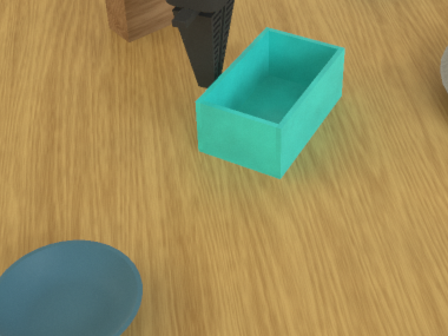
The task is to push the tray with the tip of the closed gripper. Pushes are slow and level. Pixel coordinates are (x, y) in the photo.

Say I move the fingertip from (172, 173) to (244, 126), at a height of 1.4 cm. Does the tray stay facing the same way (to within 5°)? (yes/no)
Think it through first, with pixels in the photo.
In the photo, it goes mostly right.
The center of mass is at (273, 103). Projected to the push's height, it's at (272, 108).
The push's line passes through the center of mass.
Pushing right, through the center of mass, slides it with almost no turn.
Answer: yes
